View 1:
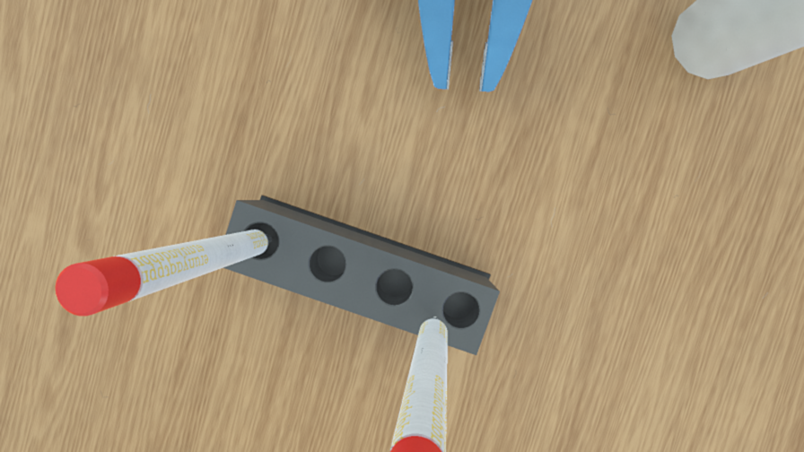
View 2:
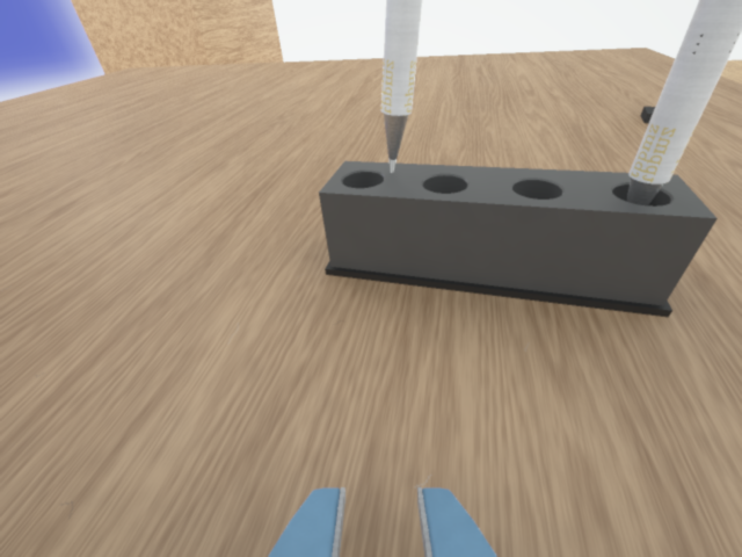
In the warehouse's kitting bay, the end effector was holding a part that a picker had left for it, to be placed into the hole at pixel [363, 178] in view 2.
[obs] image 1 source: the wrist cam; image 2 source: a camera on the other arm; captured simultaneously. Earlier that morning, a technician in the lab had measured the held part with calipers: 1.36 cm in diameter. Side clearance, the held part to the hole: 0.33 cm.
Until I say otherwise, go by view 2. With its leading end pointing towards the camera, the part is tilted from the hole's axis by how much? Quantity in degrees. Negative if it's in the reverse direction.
-1.0

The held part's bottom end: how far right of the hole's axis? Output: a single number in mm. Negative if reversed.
14.1

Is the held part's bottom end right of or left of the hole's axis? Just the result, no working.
Right

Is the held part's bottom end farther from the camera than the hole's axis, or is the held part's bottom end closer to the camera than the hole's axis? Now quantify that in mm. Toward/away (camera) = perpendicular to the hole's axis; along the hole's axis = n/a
4.7 mm farther

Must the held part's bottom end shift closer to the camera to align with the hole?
Yes

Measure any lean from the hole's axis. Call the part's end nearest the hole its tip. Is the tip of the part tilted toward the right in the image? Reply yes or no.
no

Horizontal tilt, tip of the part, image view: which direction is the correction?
Right

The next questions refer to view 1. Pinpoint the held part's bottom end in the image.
(435, 317)

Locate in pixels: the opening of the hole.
(461, 310)

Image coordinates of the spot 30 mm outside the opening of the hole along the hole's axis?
(469, 327)

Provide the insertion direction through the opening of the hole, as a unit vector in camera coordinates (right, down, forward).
[0.02, -0.06, 1.00]

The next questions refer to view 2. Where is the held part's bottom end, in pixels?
(391, 172)

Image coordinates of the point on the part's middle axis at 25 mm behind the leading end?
(395, 118)

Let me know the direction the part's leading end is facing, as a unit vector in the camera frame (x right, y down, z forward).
[-0.03, 0.77, 0.64]

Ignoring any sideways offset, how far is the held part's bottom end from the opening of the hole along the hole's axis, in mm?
0.2 mm

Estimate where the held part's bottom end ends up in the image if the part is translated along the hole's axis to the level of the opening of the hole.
(391, 172)

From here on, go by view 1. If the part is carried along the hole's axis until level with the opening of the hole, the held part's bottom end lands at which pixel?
(435, 317)
